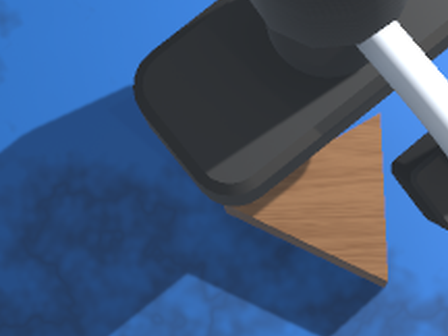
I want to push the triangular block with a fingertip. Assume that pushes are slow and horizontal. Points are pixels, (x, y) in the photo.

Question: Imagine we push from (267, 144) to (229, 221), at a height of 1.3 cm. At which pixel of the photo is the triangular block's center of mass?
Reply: (329, 203)

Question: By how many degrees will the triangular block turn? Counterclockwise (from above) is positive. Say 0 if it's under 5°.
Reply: 18
